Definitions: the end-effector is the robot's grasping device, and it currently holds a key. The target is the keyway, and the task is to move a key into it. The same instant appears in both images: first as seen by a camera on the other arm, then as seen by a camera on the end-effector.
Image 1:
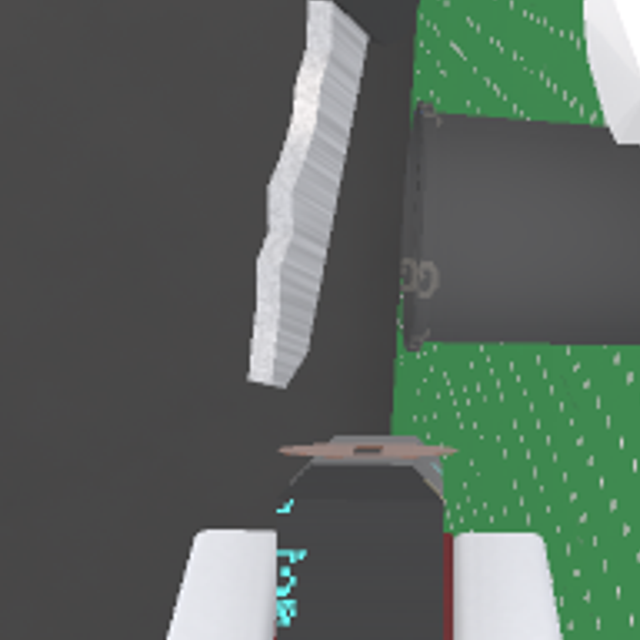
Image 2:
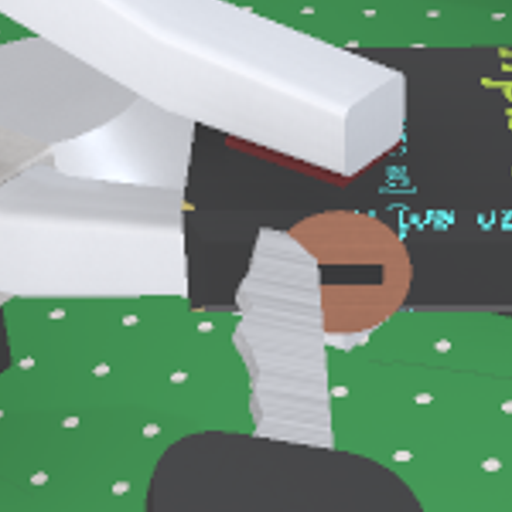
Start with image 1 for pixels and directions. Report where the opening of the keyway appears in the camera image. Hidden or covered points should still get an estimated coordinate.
(368, 450)
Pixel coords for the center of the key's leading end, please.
(266, 384)
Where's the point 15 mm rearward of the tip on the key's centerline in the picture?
(305, 183)
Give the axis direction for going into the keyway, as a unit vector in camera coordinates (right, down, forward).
[0.00, 0.98, 0.20]
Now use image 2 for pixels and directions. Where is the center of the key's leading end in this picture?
(271, 237)
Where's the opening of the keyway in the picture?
(340, 274)
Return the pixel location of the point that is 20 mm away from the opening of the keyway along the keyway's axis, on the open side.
(337, 391)
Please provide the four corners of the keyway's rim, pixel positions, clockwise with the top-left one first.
(297, 264), (383, 264), (383, 284), (297, 284)
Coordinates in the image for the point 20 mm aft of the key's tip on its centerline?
(280, 391)
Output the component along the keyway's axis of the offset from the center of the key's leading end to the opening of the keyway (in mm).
5 mm
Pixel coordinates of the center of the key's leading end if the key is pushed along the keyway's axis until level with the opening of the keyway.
(273, 208)
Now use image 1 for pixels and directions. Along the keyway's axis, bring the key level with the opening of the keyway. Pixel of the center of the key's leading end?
(267, 456)
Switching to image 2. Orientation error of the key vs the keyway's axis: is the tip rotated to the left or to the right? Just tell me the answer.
Left
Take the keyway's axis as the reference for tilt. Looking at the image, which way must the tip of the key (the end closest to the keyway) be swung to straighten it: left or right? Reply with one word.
right
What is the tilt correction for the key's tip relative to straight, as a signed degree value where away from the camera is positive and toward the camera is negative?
+11°
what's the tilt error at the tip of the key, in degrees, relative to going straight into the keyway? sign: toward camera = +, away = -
+11°
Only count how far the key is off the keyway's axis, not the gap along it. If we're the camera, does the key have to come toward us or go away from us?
away from us
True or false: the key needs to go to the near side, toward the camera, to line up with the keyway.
False
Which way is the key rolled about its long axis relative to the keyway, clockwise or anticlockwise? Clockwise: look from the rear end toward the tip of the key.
Clockwise
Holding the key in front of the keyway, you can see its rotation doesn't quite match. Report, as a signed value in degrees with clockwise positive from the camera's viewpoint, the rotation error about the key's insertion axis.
+19 degrees
